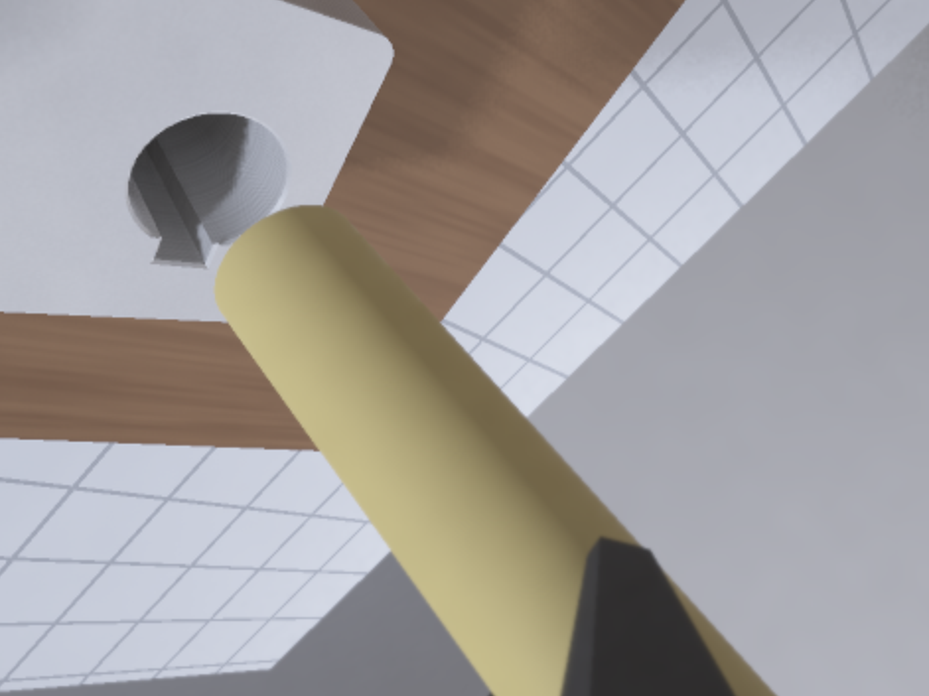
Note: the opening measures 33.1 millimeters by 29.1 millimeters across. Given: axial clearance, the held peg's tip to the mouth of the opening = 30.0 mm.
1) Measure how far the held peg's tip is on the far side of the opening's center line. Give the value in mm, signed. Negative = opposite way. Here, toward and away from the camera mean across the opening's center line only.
-2.4
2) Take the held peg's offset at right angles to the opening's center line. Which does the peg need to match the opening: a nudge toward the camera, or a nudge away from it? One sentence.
It needs a nudge away from the camera.
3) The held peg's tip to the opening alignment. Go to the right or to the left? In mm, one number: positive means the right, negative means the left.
-4.0
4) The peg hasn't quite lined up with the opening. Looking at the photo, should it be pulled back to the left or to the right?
It should be pulled back to the left.
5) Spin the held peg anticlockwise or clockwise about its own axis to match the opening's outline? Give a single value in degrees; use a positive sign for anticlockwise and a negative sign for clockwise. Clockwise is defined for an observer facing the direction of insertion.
-10
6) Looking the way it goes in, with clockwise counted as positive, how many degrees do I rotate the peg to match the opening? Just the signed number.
+10
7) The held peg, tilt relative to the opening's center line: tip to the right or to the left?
left
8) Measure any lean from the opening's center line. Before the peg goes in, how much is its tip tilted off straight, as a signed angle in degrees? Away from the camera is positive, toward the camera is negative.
-2°
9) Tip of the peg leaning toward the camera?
Yes
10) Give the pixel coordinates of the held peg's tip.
[288, 269]
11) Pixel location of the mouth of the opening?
[212, 184]
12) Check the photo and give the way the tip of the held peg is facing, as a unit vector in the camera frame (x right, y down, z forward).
[-0.60, -0.64, 0.48]
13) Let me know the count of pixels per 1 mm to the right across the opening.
5.6
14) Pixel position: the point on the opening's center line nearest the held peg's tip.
[272, 290]
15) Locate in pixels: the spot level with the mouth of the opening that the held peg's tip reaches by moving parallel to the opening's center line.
[227, 165]
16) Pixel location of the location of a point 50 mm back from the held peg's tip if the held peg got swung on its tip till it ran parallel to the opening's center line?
[428, 507]
